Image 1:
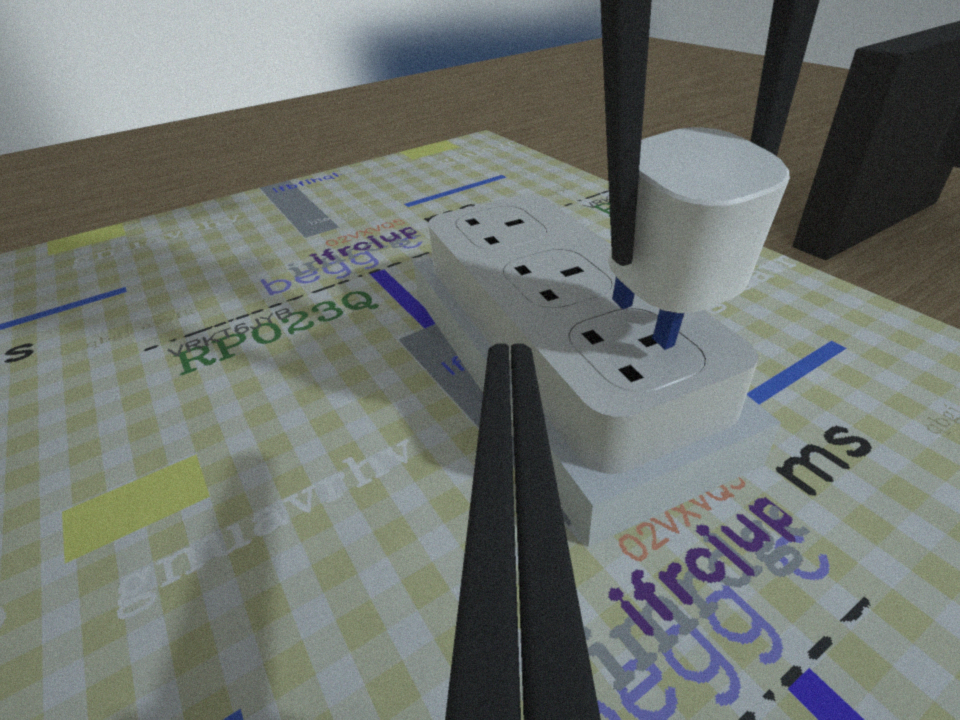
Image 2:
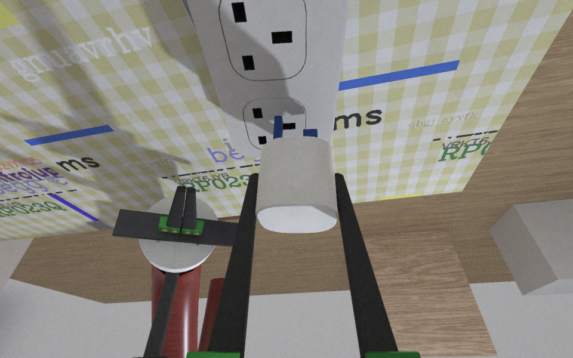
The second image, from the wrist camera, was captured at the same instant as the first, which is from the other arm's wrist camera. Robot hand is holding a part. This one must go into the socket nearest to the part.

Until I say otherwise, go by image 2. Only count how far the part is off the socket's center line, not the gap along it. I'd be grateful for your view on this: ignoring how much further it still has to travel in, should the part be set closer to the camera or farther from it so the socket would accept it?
farther

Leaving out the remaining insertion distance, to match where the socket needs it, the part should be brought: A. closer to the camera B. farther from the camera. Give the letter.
B

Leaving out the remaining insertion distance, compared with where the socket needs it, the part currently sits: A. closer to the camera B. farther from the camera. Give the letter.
A

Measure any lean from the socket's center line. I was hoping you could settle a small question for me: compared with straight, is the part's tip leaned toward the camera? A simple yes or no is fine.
Yes

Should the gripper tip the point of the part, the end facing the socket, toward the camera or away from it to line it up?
Away from it

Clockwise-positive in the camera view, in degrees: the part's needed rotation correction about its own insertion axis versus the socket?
2°

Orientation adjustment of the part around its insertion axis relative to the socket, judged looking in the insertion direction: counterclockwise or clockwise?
clockwise

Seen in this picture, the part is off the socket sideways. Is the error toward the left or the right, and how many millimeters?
Toward the right, 12.9 mm

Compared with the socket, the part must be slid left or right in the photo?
Left

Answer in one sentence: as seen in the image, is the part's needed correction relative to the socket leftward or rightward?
Its needed correction is leftward.

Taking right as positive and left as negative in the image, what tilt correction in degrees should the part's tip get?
-2°

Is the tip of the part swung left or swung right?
It's swung right.

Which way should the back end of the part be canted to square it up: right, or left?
It should be canted right.
